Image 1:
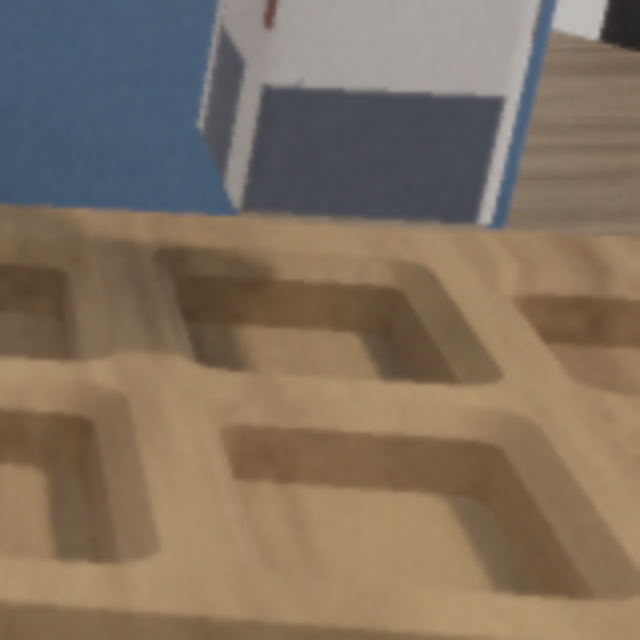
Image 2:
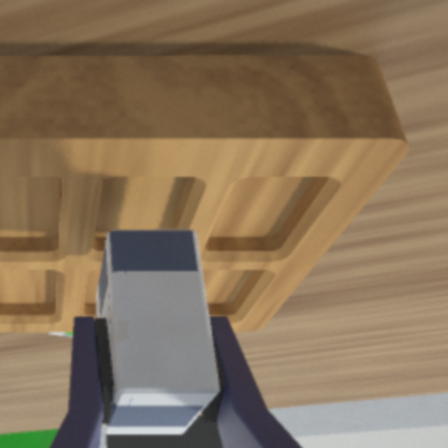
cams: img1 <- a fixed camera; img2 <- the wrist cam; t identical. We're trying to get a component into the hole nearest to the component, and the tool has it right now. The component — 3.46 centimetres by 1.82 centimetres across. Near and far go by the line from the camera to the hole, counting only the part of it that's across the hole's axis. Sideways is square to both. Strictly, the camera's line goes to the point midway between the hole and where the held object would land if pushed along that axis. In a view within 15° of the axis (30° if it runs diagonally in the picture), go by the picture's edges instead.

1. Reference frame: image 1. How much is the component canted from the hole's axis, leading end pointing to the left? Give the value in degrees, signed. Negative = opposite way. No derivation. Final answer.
0.1
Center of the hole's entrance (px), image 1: [313, 309]
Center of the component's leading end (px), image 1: [331, 178]
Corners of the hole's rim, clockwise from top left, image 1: [171, 250], [404, 263], [481, 379], [209, 363]
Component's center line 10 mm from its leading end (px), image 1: [357, 47]
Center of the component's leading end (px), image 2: [141, 264]
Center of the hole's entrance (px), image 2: [140, 224]
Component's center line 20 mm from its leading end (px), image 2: [149, 351]
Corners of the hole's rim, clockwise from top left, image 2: [104, 182], [198, 181], [169, 258], [92, 258]
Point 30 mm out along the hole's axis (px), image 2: [151, 350]
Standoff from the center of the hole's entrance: 10.4 mm
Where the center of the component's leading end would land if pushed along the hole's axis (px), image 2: [137, 224]
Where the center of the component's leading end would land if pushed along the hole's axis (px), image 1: [306, 309]
